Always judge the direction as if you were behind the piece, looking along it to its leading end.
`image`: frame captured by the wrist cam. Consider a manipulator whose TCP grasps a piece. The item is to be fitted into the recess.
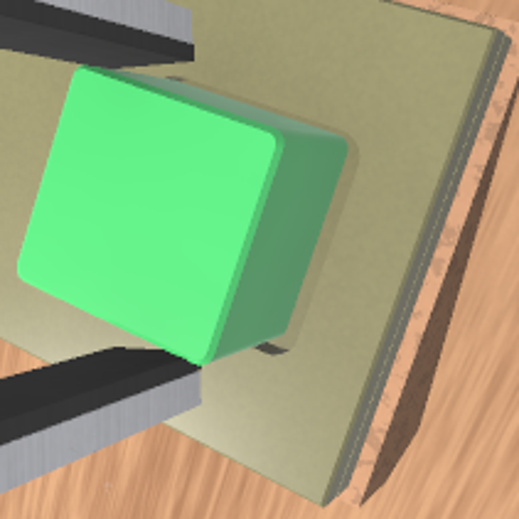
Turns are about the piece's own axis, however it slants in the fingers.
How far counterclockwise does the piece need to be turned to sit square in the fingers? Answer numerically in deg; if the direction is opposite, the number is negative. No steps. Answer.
20.9

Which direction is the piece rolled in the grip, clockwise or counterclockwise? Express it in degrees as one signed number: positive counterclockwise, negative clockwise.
-20.9
